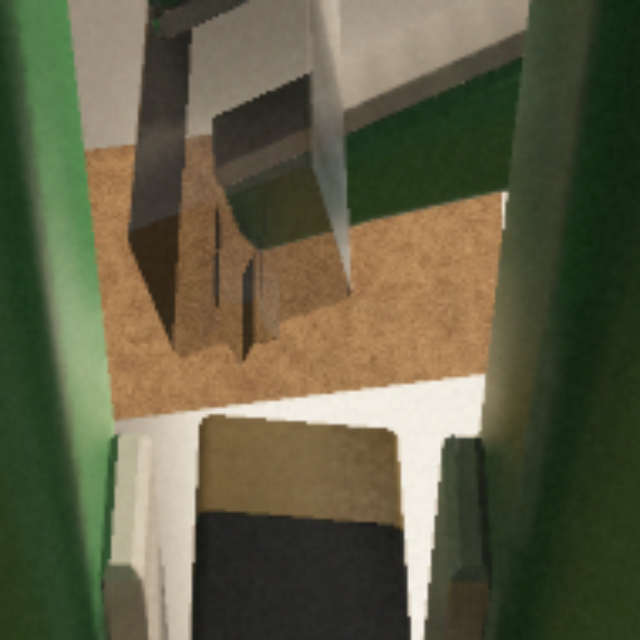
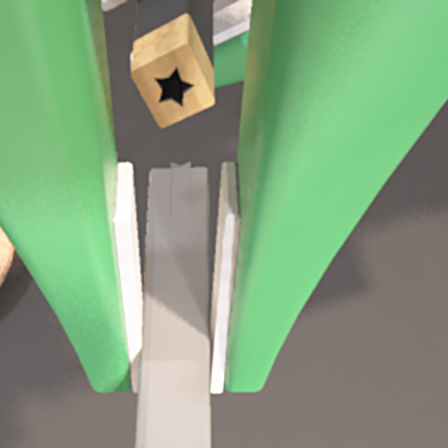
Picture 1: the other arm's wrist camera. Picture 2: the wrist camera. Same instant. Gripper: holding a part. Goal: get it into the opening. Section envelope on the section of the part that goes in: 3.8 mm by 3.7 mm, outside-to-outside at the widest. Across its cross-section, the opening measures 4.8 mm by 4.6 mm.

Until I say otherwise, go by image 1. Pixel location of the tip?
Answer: [239, 327]
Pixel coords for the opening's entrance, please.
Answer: [291, 508]
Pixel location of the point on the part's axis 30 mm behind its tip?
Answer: [245, 32]
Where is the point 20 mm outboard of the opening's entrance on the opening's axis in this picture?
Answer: [289, 261]
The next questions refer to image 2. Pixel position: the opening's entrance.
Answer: [173, 88]
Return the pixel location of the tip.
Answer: [181, 173]
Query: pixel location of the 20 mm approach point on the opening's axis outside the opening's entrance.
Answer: [169, 195]
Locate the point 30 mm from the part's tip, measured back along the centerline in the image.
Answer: [176, 371]
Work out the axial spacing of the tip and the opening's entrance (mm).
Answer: 13.4 mm
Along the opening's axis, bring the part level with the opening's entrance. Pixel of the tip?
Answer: [182, 104]
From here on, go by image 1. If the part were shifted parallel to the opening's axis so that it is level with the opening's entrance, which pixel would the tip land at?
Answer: [236, 501]
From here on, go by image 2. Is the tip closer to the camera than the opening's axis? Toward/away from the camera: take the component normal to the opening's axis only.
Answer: No
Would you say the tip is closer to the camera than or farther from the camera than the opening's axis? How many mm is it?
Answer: Farther, 2.1 mm
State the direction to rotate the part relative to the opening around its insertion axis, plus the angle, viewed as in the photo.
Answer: counterclockwise, 24°
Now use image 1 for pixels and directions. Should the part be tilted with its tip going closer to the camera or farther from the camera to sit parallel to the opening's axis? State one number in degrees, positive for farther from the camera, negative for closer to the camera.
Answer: 0
